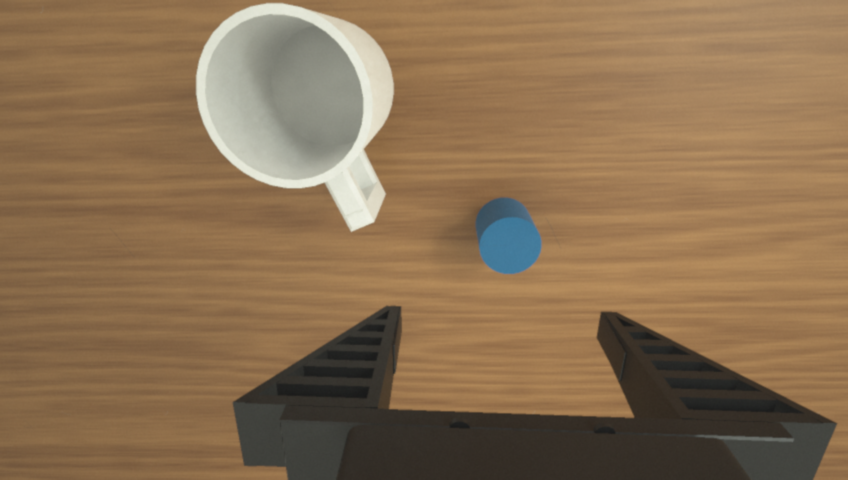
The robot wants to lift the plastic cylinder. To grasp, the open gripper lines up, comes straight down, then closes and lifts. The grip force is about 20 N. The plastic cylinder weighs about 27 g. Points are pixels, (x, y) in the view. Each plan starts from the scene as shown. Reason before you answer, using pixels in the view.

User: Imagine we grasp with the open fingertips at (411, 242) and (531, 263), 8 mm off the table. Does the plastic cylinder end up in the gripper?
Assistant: Way in: clear.
The fingers overlap it by 28 mm from their tips.
They only catch its edge, so the first finger pushes it aside.
Answer: No

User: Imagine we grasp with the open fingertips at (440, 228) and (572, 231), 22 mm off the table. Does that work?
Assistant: Way in: clear.
The fingers overlap it by 13 mm from their tips.
Width at the pads: 32 mm
Once gripped, the pads press on it head-on.
Weight: about 27 g
Center of mass: (506, 234), 4 mm horizontally from the middle of where it's gripped
The pads can hold that.
Answer: Yes

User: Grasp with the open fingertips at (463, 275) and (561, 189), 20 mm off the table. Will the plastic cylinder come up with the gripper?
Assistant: Way in: clear.
The fingers overlap it by 15 mm from their tips.
Width at the pads: 32 mm
Once gripped, the pads press on it head-on.
Weight: about 27 g
Center of mass: (506, 234), 1 mm horizontally from the middle of where it's gripped
The pads can hold that.
Answer: Yes.

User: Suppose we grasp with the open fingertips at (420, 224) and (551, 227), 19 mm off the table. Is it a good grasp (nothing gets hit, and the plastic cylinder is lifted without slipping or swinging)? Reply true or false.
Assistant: Way in: clear.
The fingers overlap it by 17 mm from their tips.
Width at the pads: 32 mm
Once gripped, the pads press on it head-on.
Weight: about 27 g
Center of mass: (506, 234), 5 mm horizontally from the middle of where it's gripped
The pads can hold that.
Answer: true

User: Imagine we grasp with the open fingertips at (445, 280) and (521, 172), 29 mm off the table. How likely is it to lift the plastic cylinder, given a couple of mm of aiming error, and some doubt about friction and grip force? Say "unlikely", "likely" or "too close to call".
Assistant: Way in: clear.
The fingers overlap it by 6 mm from their tips.
They meet a corner or a slope.
That's too steep for friction to hold.
Answer: unlikely
